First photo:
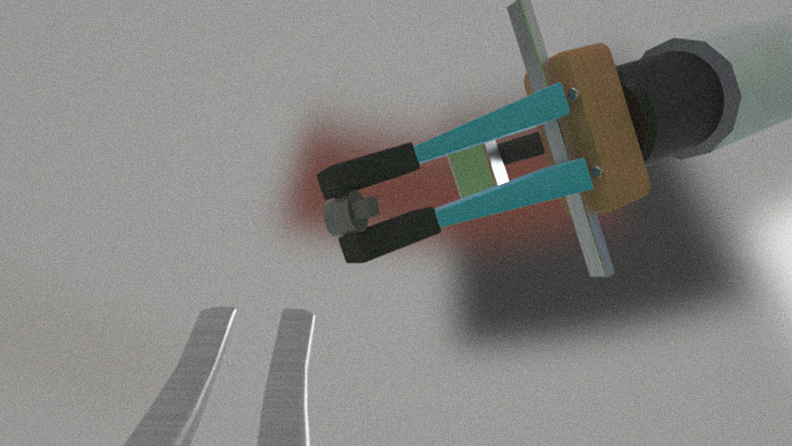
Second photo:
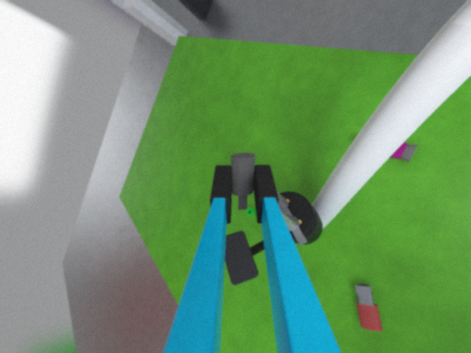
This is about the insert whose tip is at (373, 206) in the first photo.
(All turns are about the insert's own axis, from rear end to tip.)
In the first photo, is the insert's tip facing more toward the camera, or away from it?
Toward
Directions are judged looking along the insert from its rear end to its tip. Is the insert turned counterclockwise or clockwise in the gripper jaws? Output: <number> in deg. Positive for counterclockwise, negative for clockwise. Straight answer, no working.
7
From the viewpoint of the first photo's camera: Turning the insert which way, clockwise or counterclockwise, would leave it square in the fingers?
Counterclockwise
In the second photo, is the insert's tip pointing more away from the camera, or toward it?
Away
